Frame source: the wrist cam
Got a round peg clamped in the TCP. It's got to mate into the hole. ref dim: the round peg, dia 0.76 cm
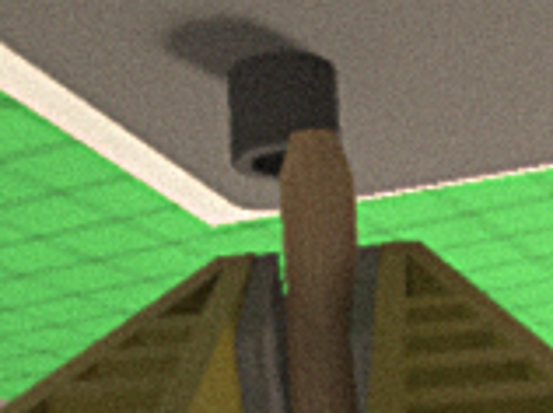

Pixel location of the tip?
(314, 134)

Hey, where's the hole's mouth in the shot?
(286, 163)

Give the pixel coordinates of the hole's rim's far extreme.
(287, 176)

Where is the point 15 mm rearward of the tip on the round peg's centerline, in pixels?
(322, 282)

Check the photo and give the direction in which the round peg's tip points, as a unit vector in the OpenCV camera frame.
[-0.06, -0.99, 0.12]

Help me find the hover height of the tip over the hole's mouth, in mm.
1.7

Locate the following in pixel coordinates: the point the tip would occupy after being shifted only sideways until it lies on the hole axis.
(287, 178)

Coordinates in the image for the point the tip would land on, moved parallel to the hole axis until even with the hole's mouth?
(313, 118)

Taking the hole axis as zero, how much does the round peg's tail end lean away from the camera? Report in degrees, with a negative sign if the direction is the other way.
9

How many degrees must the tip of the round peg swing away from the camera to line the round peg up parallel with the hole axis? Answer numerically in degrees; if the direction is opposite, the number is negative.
9

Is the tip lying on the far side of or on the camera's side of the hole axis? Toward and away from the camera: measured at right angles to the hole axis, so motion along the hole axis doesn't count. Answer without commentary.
camera's side

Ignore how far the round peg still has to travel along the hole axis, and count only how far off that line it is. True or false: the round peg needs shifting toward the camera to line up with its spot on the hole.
False

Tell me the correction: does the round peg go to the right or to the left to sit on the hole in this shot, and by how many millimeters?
To the left, 3.0 millimeters

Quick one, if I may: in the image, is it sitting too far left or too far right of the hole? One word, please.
right
